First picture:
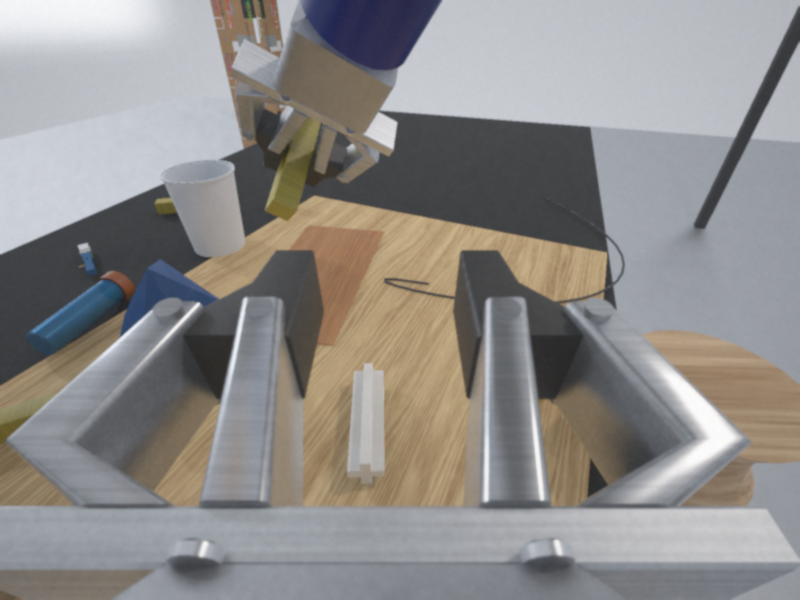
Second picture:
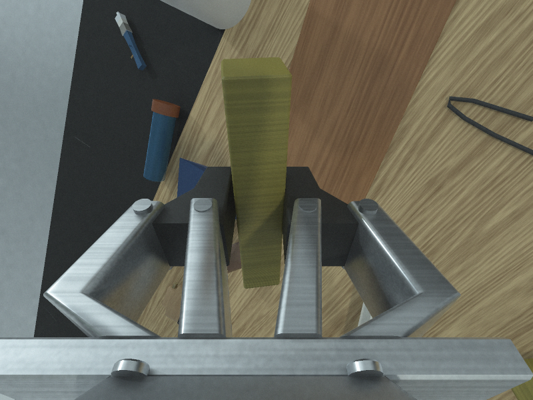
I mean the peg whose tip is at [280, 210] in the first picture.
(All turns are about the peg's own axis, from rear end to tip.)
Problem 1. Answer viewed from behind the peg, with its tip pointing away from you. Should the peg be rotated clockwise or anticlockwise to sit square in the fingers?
clockwise
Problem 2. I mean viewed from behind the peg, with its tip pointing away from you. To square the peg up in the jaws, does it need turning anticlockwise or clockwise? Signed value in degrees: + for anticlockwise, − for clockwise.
-8
